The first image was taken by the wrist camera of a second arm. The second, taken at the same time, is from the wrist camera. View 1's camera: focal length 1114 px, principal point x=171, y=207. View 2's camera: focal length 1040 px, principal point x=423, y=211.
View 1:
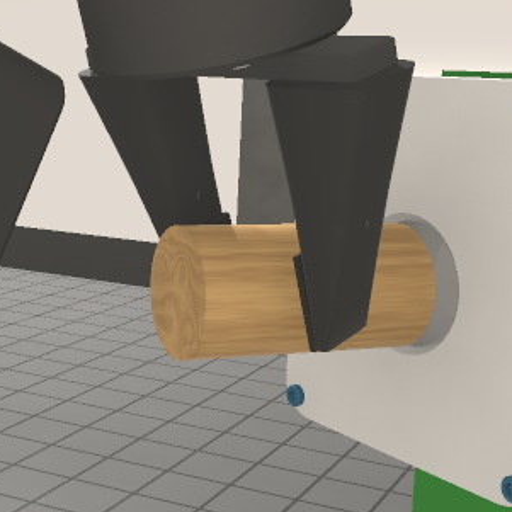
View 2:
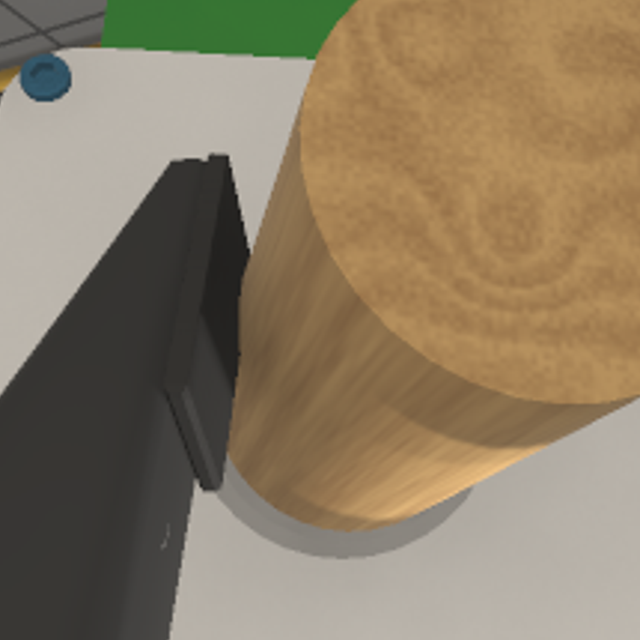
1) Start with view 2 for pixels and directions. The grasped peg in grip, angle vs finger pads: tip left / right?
Left
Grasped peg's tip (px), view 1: x=396, y=284
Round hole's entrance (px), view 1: x=405, y=284
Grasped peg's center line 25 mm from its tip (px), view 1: x=311, y=287
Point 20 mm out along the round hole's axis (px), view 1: x=345, y=290
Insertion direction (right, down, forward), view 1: [0.84, -0.04, 0.54]
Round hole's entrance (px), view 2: x=345, y=395
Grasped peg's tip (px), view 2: x=350, y=389
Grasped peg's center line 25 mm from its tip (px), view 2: x=404, y=326
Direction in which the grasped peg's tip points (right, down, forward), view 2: [-0.26, 0.39, 0.88]
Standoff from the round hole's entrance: 2.5 mm
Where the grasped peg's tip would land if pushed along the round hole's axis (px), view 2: x=349, y=395
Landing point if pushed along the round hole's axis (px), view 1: x=404, y=283
